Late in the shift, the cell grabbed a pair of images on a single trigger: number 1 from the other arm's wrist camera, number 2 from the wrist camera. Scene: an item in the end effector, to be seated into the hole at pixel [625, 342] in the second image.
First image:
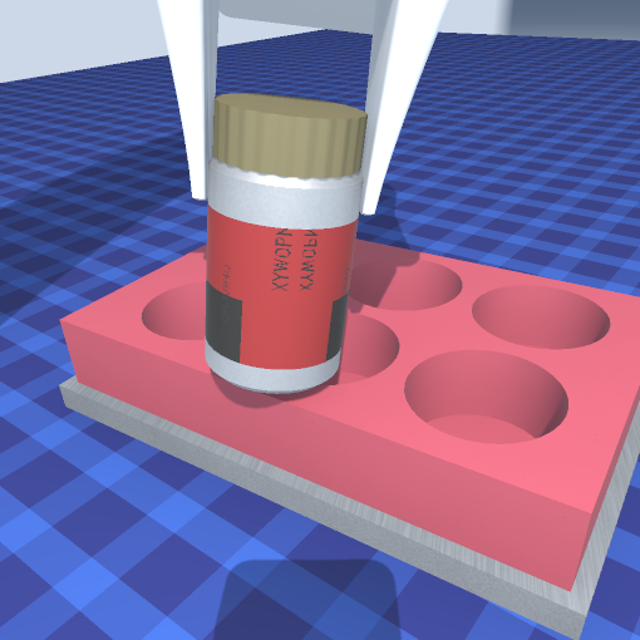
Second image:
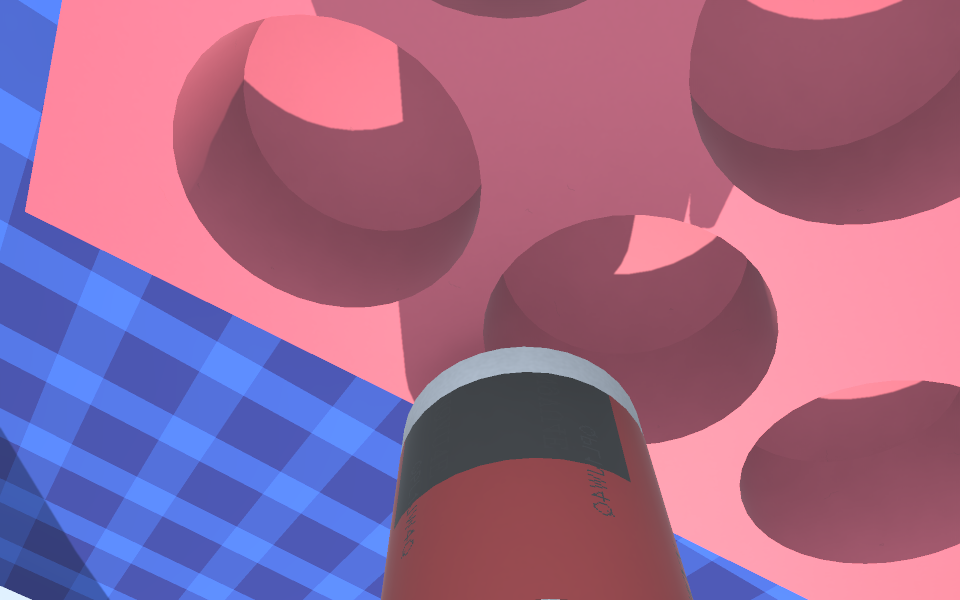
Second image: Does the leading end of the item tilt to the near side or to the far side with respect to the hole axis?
Far side
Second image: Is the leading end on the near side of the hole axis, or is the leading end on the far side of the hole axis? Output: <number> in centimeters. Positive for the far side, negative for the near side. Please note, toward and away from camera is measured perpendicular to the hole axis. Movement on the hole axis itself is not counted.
1.59
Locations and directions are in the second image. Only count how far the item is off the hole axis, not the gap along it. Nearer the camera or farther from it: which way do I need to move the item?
Nearer the camera.
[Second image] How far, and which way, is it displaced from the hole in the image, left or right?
15.1 mm left
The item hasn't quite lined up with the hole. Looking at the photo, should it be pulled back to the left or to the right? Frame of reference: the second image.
It should be pulled back to the right.
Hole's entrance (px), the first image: (328, 344)
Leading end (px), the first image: (272, 362)
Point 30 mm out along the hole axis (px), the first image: (325, 250)
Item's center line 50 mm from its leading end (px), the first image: (286, 177)
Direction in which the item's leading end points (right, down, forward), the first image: [-0.11, 0.88, 0.47]
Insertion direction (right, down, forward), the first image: [0.03, 0.84, 0.54]
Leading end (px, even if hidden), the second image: (520, 436)
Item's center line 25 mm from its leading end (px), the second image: (531, 568)
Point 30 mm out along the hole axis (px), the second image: (634, 507)
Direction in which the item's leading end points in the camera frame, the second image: [0.00, -0.50, 0.87]
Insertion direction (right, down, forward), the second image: [0.13, -0.56, 0.81]
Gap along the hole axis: 0.44 cm
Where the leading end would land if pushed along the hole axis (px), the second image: (523, 416)
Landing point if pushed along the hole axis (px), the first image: (273, 375)
